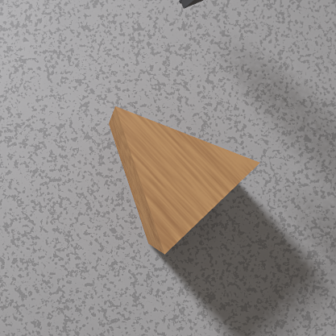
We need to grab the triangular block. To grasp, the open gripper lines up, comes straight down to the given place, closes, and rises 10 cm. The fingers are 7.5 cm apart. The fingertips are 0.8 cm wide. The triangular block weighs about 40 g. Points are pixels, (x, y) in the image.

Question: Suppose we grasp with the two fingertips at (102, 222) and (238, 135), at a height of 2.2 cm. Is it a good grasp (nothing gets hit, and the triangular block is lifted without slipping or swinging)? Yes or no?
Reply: Yes
